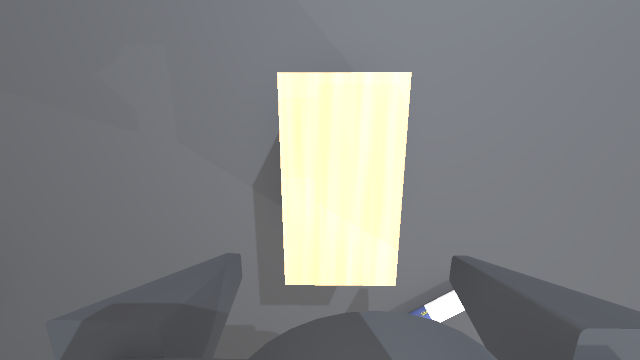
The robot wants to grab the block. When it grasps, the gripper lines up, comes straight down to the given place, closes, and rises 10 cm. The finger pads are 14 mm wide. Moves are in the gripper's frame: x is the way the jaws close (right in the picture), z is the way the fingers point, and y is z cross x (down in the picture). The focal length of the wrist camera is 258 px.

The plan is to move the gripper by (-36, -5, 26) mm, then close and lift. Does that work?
No.

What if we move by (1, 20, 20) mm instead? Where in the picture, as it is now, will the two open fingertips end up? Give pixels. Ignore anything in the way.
(256, 278) and (431, 280)

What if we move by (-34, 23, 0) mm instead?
(176, 305) and (374, 308)

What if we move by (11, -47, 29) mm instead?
(272, 159) and (455, 160)

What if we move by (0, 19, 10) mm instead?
(250, 287) and (437, 290)
